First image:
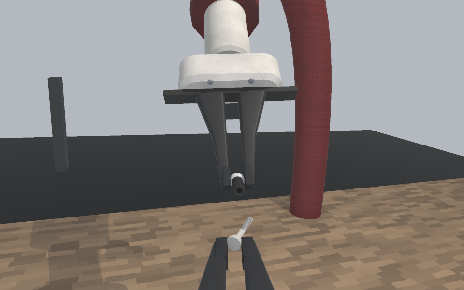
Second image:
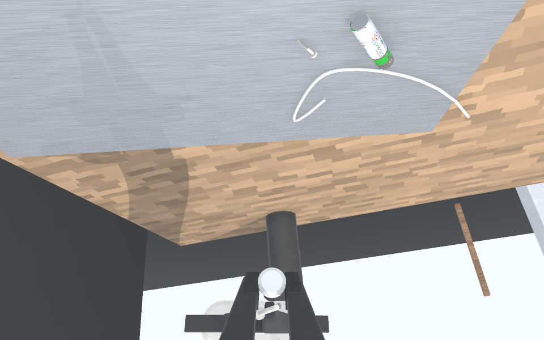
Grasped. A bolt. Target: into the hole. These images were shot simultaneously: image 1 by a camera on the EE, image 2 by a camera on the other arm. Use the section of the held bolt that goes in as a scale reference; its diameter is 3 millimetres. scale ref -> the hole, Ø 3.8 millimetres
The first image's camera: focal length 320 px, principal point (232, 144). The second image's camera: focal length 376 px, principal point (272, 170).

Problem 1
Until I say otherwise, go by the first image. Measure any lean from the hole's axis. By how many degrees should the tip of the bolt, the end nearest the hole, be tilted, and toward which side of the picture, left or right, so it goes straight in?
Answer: 23° to the left

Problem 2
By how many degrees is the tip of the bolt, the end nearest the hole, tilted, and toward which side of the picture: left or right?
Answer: 23° to the right

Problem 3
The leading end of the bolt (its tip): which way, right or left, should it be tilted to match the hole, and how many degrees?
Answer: Left, 23°

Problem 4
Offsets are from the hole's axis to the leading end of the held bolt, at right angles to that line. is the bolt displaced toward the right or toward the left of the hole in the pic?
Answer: toward the right

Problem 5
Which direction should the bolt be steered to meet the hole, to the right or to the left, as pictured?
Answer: It should be steered to the left.

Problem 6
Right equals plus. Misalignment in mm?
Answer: 2.7 mm
